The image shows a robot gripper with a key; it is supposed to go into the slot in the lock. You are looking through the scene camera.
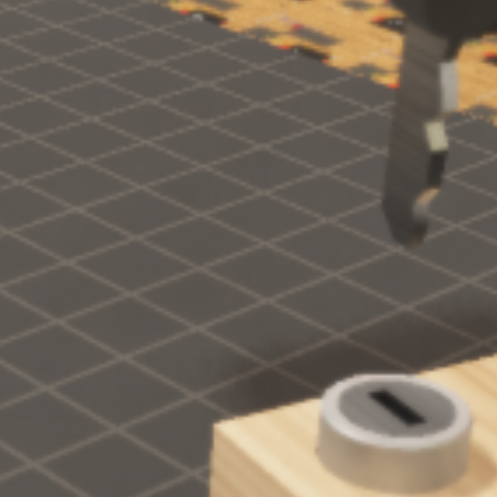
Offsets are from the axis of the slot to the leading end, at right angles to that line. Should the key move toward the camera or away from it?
away

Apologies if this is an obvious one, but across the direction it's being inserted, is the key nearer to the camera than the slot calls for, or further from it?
nearer

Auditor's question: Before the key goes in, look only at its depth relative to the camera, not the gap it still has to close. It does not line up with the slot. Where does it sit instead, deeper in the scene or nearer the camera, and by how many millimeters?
Nearer the camera, 3.0 mm

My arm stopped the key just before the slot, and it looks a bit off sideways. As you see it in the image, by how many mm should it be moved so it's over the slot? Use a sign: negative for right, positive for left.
-1.0 mm

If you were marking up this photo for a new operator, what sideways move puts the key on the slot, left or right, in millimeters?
Right, 1.0 mm

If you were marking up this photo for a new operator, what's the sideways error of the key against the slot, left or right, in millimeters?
Left, 1.0 mm
